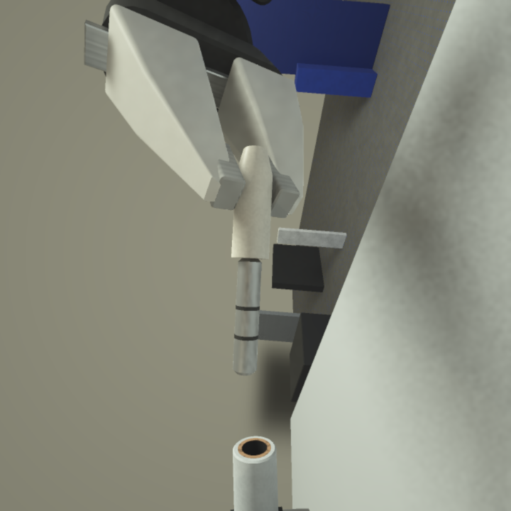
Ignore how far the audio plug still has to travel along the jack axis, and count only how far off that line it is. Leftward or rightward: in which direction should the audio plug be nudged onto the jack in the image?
Rightward

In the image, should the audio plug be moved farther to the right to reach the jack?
Yes

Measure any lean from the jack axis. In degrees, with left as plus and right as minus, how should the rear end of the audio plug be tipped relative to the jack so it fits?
+5°

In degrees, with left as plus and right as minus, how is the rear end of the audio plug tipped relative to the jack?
-5°

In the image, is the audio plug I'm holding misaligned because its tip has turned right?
No

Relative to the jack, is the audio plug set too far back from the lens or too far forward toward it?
Too far forward toward the lens, 4.1 mm.

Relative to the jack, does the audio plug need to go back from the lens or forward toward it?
Back from the lens, 4.1 mm.

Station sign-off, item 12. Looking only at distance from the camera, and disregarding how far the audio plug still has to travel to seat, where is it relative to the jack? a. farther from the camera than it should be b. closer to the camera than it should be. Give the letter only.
b
